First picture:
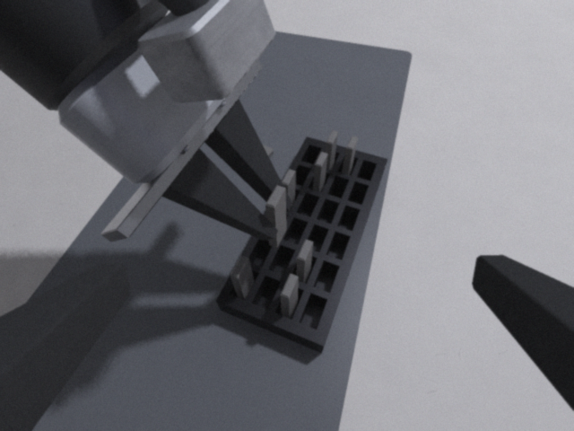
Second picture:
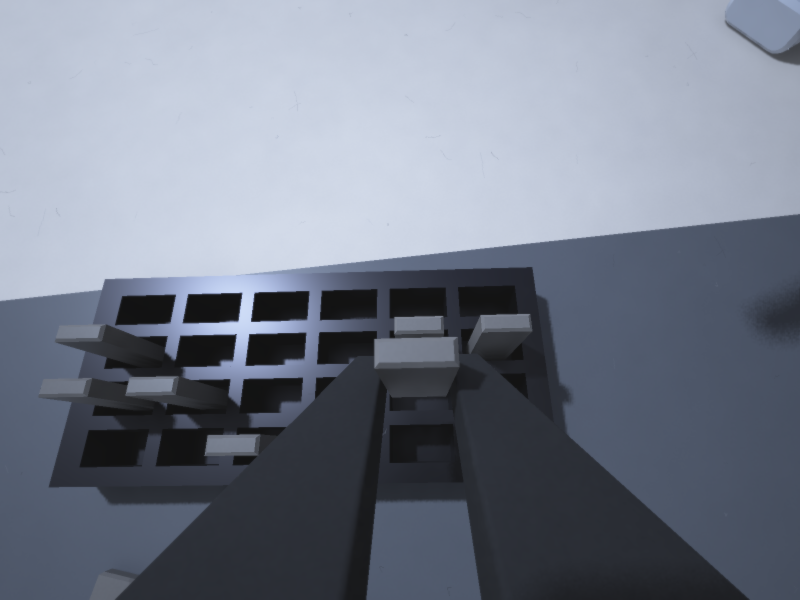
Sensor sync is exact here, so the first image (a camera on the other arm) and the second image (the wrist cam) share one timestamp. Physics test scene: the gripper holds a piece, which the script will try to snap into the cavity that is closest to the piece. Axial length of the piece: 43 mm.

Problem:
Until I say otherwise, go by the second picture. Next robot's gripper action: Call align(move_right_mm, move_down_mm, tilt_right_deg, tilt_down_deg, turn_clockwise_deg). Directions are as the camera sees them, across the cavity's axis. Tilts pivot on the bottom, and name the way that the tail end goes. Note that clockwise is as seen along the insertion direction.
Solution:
align(0.5, -2.2, 0, 0, 0)
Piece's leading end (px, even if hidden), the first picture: (278, 237)
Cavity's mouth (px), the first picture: (282, 259)
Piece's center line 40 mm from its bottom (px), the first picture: (275, 199)
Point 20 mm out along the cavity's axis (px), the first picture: (281, 245)
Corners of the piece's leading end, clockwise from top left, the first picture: (279, 228), (284, 230), (276, 246), (271, 244)
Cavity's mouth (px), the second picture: (420, 392)
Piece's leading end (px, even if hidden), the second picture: (418, 387)
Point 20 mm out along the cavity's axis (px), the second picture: (420, 383)
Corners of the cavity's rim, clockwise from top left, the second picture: (389, 375), (450, 374), (452, 409), (389, 410)
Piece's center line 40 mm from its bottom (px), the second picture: (416, 355)
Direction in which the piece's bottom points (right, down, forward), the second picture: [0.04, 0.34, 0.94]
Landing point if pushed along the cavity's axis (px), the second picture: (418, 399)
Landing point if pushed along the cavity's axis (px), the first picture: (279, 257)
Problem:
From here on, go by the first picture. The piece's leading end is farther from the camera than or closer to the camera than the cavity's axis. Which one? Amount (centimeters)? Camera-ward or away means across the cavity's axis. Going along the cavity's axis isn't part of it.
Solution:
Farther, 0.1 cm
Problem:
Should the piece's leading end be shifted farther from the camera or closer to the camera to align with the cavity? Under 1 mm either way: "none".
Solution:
Closer
